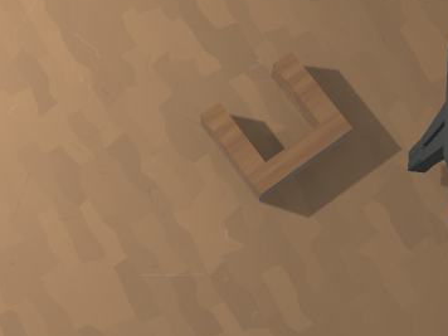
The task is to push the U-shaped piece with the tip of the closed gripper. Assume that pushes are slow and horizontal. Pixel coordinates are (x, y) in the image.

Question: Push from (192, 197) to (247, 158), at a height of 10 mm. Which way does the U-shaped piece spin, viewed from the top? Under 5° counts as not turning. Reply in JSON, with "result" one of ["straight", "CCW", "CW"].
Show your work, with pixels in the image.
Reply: In the image, it goes mostly right.
The center of mass is at (280, 134).
The push's line passes through the center of mass.
Pushing right, through the center of mass, slides it with almost no turn.
Answer: {"result": "straight"}
